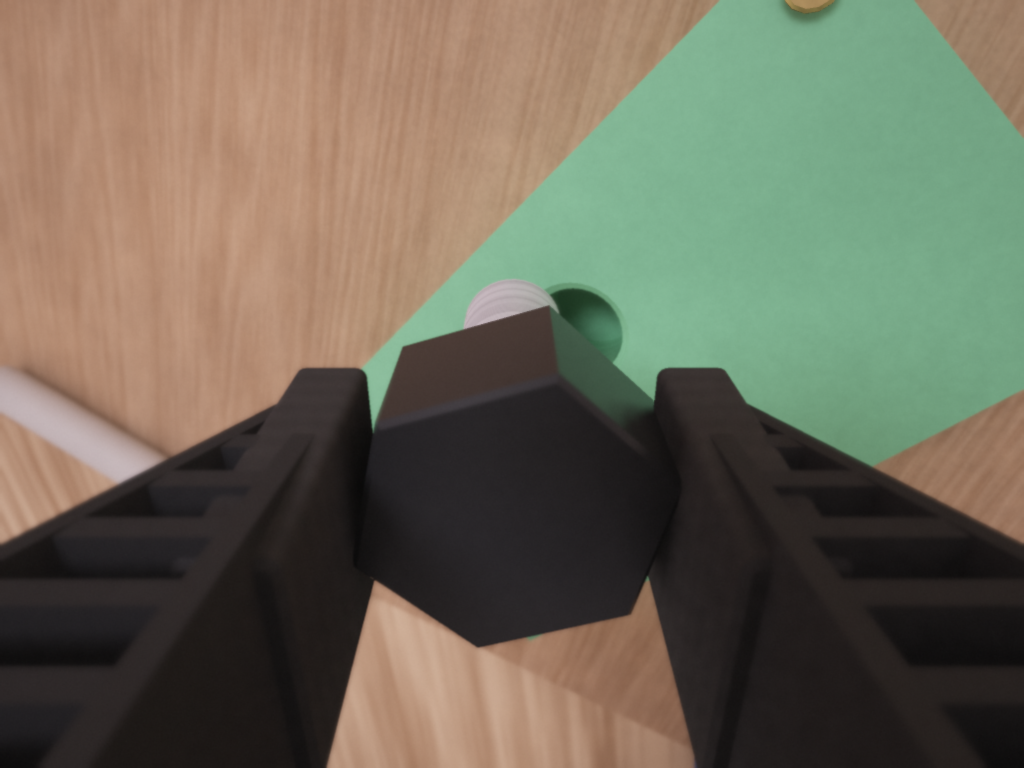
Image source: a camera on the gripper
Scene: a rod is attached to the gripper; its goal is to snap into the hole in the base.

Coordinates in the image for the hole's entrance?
(573, 336)
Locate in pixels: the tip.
(512, 325)
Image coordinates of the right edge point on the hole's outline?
(620, 342)
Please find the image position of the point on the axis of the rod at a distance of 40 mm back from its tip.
(513, 502)
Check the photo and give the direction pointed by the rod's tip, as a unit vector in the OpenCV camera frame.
[0.00, -0.45, 0.89]
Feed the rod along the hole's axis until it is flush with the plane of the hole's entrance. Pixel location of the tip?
(530, 306)
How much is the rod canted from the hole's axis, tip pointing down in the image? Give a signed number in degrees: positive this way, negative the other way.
0
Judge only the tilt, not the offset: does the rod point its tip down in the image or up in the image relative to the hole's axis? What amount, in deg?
0°
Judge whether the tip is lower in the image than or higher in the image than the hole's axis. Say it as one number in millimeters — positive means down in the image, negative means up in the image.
-4
